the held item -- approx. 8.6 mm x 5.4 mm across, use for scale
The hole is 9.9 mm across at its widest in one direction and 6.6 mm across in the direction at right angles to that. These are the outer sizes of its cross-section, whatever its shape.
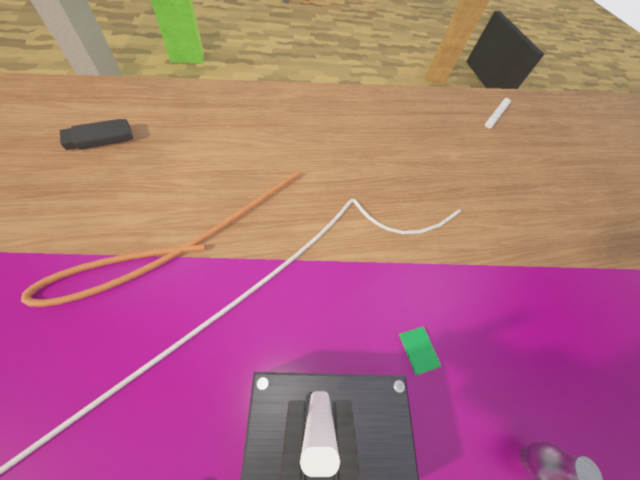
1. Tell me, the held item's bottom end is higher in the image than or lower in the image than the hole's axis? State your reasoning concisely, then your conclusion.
Leading end at (319, 397), hole at (315, 399)
Gap along the axis ≈ 11.0 mm
Pushed straight in, it lands at (317, 397)
Its miss has a component of 1.7 px up in the image
Scale that way ≈ 2.27 px/mm
Offset = 1.7 / 2.27 = 0.7 mm
=> Higher
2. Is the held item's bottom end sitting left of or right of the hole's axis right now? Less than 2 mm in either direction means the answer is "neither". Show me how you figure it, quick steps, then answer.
Leading end at (319, 397), hole at (315, 399)
Gap along the axis ≈ 11.0 mm
Pushed straight in, it lands at (317, 397)
Its miss has a component of 2.0 px right
Scale that way ≈ 1.95 px/mm
Offset = 2.0 / 1.95 = 1.0 mm
=> neither
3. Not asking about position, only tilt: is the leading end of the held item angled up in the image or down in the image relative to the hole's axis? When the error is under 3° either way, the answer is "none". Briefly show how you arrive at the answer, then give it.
Leading end at (319, 397)
50 mm back along its center line: (319, 429)
If it were straight, that would be at (341, 398)
The difference has a component of 30.7 px down in the image
At about 3.83 px/mm, that's 30.7 / 3.83 = 8.0 mm
Its back end leans asin(8.0 / 50) = 9° that way, so its leading end points up in the image
=> Up
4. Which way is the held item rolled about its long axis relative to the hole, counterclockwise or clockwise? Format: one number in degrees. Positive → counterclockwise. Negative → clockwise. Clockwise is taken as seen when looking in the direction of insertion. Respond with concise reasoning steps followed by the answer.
Across its leading end, its midline runs from (311, 397) to (328, 397)
Matched to the hole, that would run from (311, 397) to (328, 398)
So it's rolled about 1° counterclockwise
=> +1
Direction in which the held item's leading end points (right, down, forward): [0.00, 0.35, 0.94]
